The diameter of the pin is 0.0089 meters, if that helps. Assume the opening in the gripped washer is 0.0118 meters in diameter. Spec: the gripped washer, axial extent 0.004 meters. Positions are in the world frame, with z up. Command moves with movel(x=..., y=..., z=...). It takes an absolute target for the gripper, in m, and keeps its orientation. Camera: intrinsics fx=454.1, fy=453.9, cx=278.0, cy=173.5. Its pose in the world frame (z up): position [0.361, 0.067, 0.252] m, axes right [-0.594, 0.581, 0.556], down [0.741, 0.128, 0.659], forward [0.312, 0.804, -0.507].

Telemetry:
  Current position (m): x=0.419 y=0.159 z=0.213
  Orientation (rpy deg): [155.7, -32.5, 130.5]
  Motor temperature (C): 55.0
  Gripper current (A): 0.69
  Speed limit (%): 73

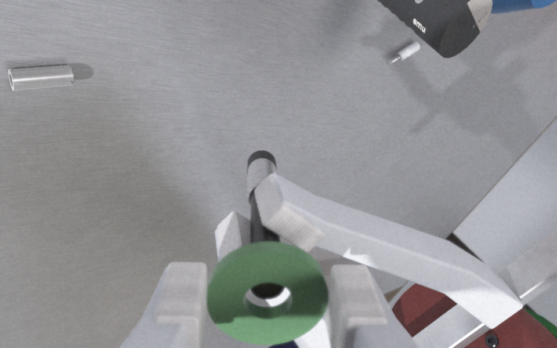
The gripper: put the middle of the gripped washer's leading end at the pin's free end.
movel(x=0.419, y=0.159, z=0.212)
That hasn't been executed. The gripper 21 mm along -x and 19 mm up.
movel(x=0.398, y=0.159, z=0.232)
